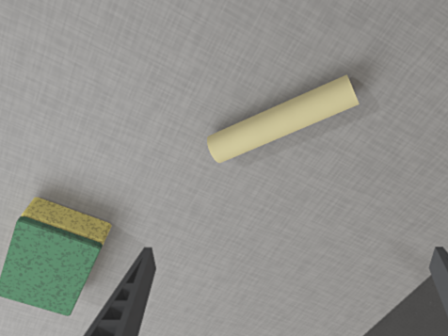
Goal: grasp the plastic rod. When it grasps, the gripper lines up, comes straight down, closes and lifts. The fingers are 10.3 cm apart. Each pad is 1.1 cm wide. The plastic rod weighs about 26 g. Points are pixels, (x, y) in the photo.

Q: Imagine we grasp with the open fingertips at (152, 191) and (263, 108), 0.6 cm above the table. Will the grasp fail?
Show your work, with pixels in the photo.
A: Way in: a finger hits the plastic rod at (269, 123).
Answer: Yes
